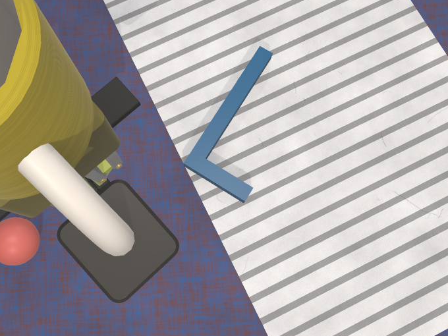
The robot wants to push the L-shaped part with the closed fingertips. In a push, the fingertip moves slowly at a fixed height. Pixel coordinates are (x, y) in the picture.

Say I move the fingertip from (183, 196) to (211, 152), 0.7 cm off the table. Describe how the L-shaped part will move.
It slides along with almost no turn.
